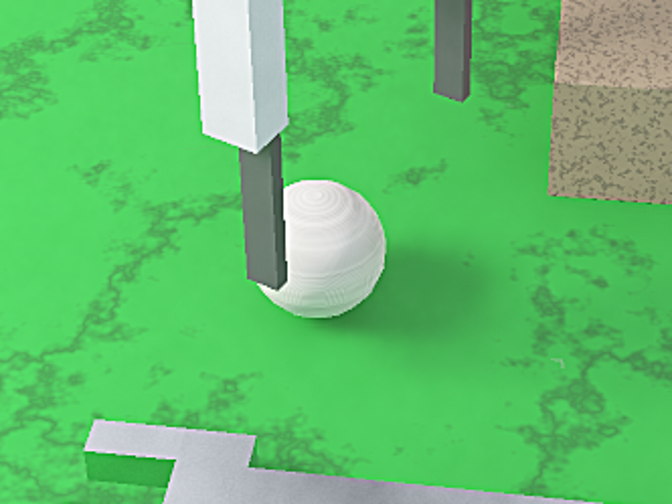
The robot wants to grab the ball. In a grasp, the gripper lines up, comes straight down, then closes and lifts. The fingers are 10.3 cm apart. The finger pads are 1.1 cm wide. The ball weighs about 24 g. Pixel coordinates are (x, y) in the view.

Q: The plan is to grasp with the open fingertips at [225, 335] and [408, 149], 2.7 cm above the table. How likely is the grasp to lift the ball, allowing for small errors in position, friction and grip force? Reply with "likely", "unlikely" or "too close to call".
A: too close to call
